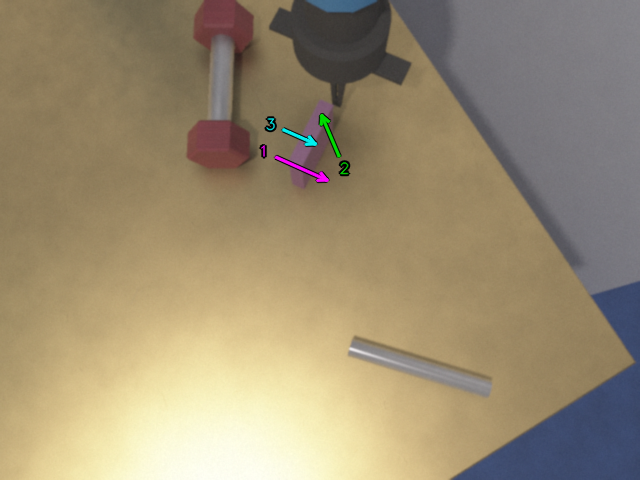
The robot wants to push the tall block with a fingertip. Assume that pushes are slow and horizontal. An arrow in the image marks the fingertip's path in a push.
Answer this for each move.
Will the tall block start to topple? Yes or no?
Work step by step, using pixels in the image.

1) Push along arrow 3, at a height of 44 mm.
Center of mass: (311, 146)
Path: (283, 129) to (315, 143)
The push is 44 mm up, and the edge of the base is 7 mm past the center of mass.
Tipping takes table friction over about 0.2, and most tables have more.
Answer: Yes
